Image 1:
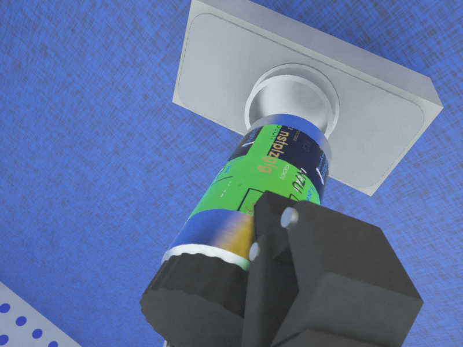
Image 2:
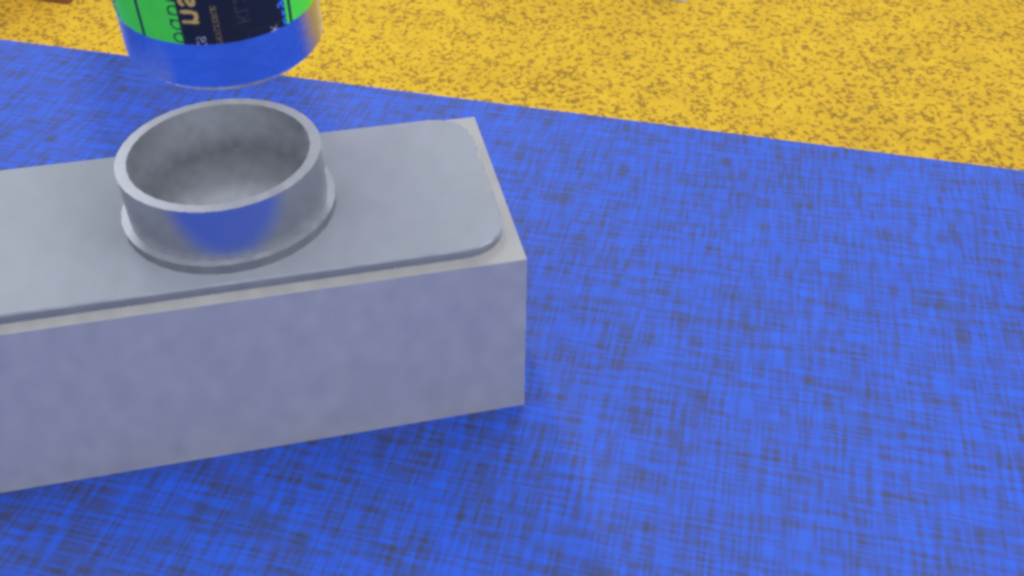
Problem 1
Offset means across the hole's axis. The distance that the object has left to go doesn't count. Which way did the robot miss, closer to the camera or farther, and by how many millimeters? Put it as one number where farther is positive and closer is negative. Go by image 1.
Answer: +1.1 mm
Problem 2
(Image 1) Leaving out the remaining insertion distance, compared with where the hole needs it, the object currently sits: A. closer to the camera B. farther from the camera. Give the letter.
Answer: B
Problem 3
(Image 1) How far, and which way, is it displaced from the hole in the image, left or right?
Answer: 7.7 mm right
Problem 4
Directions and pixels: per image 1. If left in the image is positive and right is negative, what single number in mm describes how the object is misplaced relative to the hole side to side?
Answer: -7.7 mm
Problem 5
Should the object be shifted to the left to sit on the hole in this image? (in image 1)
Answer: Yes
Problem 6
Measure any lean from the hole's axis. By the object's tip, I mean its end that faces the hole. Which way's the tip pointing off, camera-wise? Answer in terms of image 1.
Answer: Toward the camera.
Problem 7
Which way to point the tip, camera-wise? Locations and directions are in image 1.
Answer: Away from the camera.
